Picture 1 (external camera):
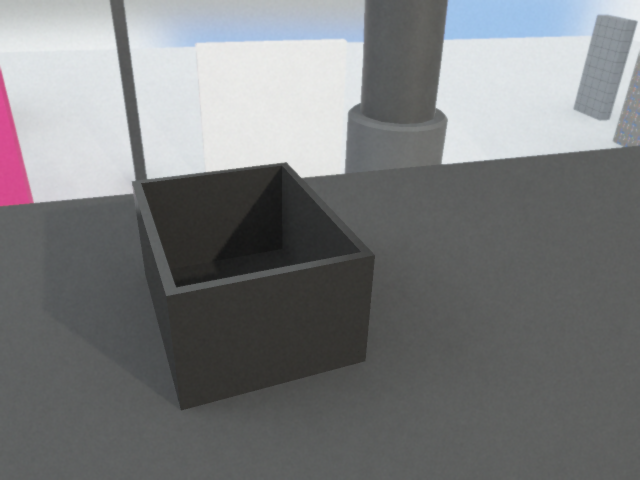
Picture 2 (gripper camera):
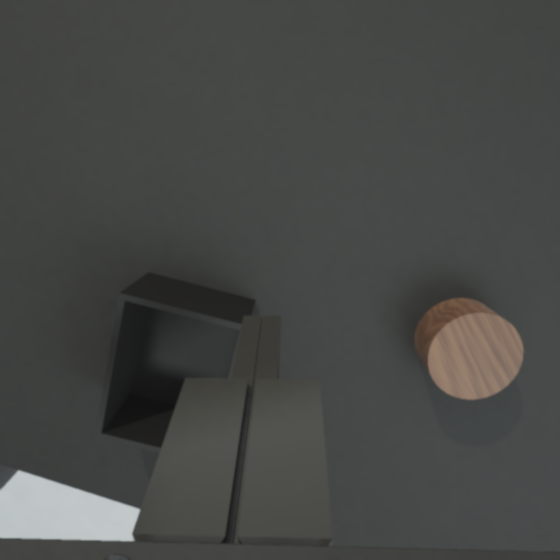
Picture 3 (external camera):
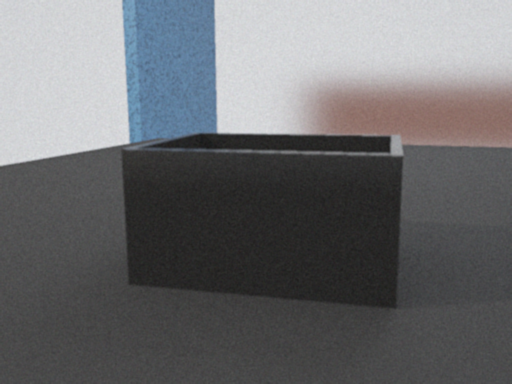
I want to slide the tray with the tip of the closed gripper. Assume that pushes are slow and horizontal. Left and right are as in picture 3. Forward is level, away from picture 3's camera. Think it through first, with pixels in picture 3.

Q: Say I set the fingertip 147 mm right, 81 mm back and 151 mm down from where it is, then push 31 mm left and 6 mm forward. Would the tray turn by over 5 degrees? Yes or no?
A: Center of mass: (276, 215)
Path: (437, 242) to (361, 238)
Looking along the push, its line passes 1 mm left of the center of mass.
That leaves almost no lever to turn it.
Answer: No
